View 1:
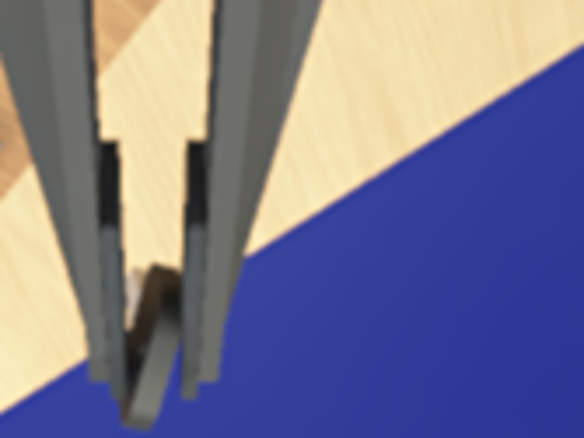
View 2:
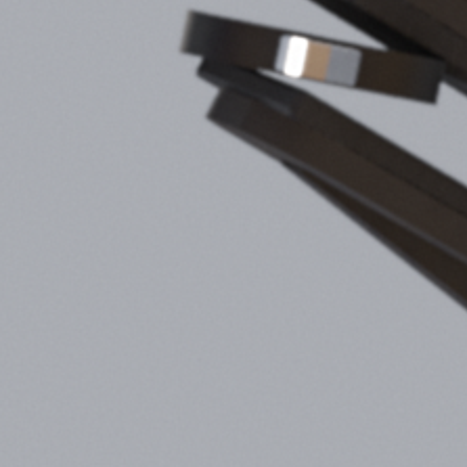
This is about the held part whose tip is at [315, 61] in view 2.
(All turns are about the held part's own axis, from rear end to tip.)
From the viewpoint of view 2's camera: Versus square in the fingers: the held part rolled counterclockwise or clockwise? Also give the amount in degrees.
16° counterclockwise
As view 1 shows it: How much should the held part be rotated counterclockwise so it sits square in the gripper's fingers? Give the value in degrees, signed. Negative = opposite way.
16
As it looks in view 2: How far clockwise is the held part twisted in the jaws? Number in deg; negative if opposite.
-16
